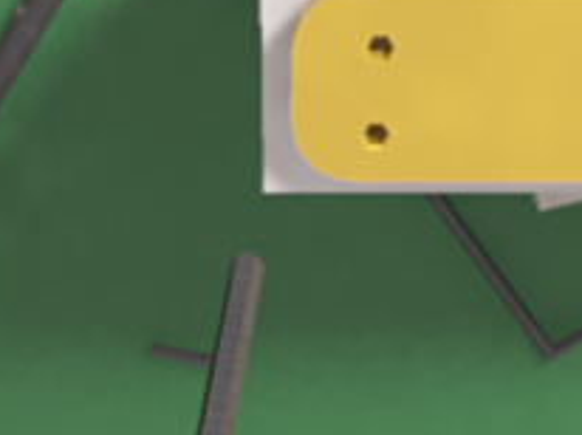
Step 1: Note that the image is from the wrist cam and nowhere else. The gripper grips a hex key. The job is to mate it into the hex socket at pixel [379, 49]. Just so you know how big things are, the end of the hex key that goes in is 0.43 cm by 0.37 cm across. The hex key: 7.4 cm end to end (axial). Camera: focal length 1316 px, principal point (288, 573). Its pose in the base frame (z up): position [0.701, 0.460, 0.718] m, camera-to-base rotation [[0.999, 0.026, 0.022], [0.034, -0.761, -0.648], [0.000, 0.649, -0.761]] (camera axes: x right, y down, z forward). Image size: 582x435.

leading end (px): (247, 263)
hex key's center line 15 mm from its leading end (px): (232, 343)
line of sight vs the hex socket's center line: 19 degrees
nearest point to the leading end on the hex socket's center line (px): (411, 261)
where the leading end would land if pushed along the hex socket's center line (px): (258, 51)
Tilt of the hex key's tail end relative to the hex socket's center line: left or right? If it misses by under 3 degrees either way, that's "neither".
left
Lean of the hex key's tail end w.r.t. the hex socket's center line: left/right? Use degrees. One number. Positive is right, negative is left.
-7
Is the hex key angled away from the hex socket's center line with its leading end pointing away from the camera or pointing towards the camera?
towards
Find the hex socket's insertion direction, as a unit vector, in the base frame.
[0.00, 0.00, -1.00]
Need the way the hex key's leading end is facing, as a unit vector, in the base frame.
[0.10, 0.21, -0.97]
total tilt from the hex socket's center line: 13 degrees
